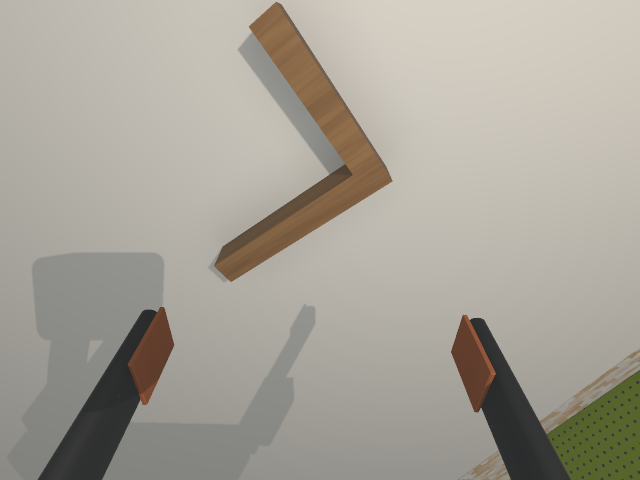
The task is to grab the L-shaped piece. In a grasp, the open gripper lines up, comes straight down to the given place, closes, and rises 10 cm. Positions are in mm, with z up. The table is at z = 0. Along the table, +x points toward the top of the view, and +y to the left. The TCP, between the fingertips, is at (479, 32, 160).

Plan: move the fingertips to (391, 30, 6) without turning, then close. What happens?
The fingers miss it, and close on air.

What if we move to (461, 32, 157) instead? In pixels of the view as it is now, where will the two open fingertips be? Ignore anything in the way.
(183, 354) and (444, 361)

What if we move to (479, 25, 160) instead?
(191, 326) and (477, 333)

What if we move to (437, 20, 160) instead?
(221, 401) and (464, 406)

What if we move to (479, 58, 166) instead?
(84, 340) and (384, 347)

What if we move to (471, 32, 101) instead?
(216, 250) and (415, 256)

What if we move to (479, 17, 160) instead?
(212, 326) and (498, 333)

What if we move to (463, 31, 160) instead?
(181, 357) and (449, 363)
